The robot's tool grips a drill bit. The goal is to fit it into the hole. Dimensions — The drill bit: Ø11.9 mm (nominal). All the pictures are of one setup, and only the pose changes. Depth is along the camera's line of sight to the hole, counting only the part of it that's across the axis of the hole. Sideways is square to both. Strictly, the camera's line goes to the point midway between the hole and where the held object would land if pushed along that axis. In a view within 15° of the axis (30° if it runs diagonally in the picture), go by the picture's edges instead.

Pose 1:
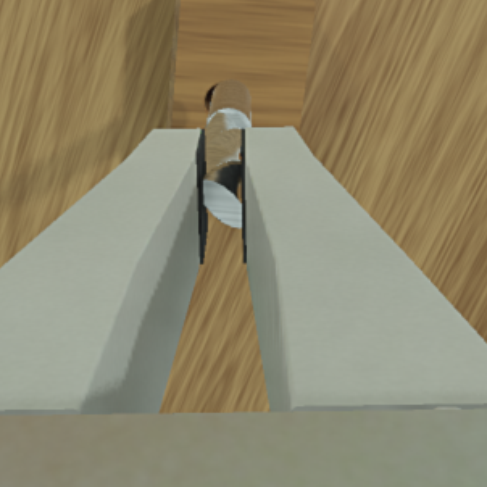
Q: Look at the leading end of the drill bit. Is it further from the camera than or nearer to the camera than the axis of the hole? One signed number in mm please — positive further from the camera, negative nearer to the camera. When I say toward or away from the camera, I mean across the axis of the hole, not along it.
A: -8.2
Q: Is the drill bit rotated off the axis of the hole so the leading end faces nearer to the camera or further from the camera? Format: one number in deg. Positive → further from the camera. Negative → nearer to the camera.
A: +7
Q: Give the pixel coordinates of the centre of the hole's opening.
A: (223, 101)
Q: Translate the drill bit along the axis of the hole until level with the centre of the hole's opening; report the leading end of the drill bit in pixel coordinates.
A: (222, 77)
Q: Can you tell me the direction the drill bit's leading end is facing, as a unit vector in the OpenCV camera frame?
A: [0.01, -0.28, 0.96]

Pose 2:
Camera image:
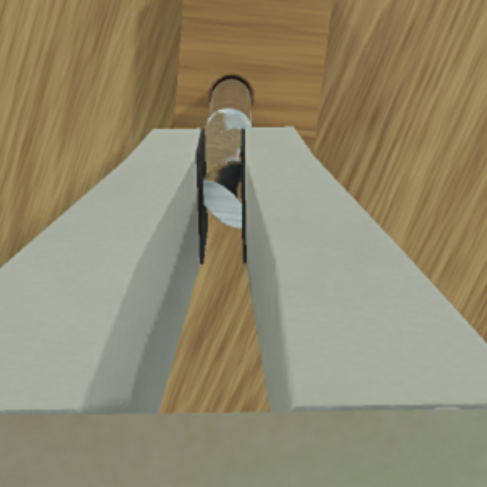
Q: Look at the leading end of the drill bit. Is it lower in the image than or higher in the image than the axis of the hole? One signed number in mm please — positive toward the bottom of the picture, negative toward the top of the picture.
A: 0.0
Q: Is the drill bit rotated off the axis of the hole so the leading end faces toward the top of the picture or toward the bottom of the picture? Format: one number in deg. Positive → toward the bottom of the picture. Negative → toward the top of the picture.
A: 0
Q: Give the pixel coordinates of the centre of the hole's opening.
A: (231, 96)
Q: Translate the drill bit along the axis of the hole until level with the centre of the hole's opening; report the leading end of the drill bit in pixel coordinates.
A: (231, 96)
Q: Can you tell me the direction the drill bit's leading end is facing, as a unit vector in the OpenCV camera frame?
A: [0.01, -0.28, 0.96]

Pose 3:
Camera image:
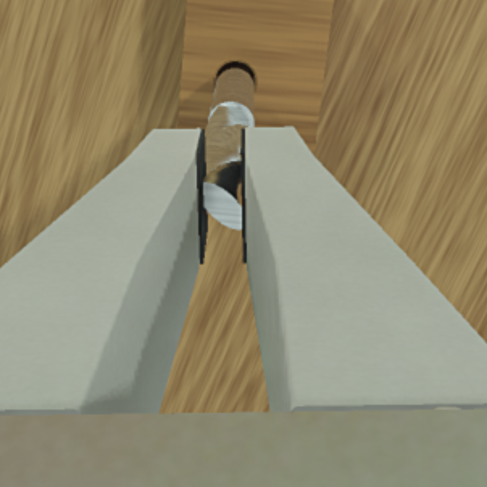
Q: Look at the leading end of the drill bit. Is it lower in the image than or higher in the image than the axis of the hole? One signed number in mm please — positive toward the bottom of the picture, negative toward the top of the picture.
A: +0.1
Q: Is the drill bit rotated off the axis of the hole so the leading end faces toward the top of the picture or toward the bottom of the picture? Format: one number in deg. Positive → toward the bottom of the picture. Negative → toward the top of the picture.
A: 0
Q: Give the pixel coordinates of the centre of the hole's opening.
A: (235, 81)
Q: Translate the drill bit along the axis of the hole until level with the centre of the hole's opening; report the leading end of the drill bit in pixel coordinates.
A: (235, 82)
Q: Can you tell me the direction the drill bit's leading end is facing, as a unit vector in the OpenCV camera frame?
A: [0.02, -0.31, 0.95]

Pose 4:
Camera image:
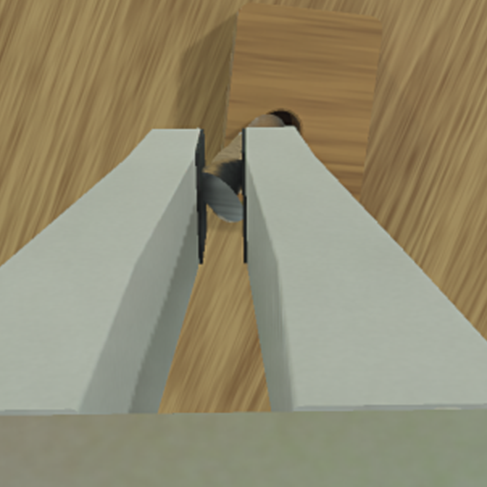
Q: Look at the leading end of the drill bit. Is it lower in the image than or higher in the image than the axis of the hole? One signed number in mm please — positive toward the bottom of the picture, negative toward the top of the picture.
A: +0.3
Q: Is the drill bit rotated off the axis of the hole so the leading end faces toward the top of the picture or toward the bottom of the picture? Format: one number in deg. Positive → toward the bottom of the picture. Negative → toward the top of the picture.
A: 0
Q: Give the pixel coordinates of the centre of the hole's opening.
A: (280, 131)
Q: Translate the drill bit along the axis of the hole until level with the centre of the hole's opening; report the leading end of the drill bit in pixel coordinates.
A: (267, 132)
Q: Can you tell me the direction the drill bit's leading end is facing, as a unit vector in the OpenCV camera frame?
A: [0.12, -0.17, 0.98]

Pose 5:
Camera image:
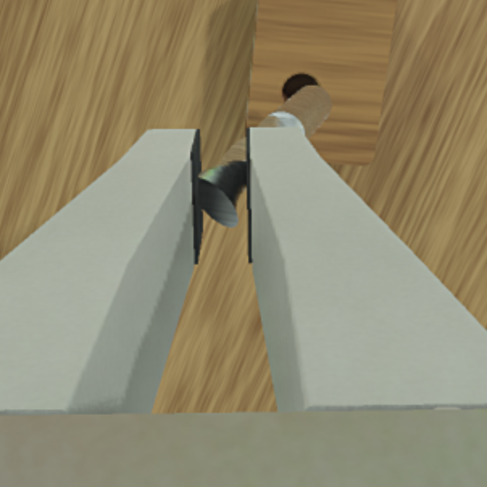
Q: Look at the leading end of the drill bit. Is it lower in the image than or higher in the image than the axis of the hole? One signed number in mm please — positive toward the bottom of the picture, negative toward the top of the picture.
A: -1.2
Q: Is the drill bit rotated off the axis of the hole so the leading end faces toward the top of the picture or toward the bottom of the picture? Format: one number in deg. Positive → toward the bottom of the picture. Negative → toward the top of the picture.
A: +1
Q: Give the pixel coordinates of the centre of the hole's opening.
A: (301, 92)
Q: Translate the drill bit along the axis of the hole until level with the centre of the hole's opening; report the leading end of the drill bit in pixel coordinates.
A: (306, 89)
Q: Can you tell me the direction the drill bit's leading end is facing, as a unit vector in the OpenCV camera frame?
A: [0.25, -0.26, 0.93]

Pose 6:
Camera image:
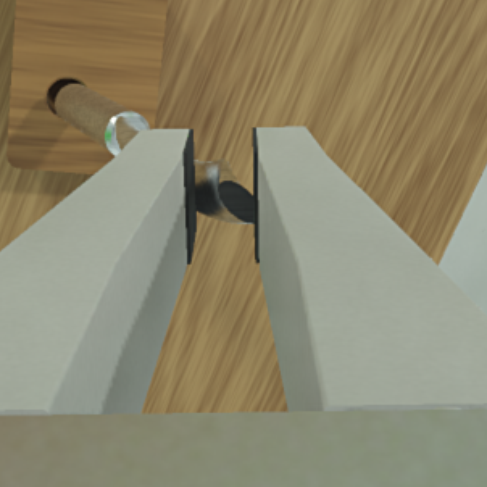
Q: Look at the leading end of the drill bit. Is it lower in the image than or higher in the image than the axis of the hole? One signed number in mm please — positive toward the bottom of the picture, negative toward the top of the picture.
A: -0.6
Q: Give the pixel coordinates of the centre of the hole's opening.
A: (67, 99)
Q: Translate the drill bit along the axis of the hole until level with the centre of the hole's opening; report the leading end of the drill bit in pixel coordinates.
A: (73, 96)
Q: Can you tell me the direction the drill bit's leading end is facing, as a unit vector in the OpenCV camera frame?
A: [-0.44, -0.25, 0.86]
